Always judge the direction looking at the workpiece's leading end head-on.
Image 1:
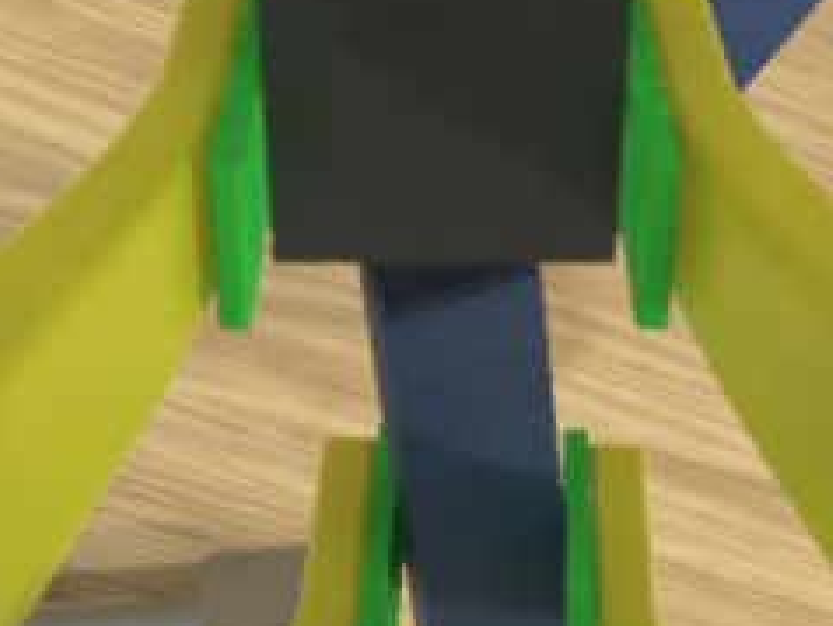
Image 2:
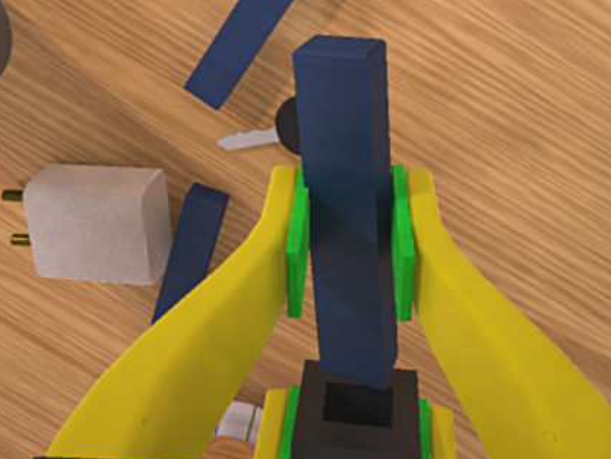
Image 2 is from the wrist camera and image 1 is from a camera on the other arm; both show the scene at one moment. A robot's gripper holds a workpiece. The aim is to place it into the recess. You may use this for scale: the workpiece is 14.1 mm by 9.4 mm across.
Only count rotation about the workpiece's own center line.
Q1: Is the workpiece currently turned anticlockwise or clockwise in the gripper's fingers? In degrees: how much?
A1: 20 degrees anticlockwise
